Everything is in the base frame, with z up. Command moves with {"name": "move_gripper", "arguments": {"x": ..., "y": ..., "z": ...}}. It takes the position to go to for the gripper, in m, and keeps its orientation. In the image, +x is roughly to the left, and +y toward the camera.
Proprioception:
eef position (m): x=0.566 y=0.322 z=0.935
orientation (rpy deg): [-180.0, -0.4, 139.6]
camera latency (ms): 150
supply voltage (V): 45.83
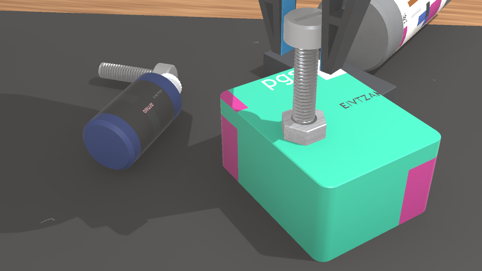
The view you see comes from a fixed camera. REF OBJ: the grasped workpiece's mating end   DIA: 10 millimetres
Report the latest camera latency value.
150 ms
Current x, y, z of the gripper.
x=0.566 y=0.322 z=0.935
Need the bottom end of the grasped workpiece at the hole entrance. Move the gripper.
{"name": "move_gripper", "arguments": {"x": 0.566, "y": 0.322, "z": 0.935}}
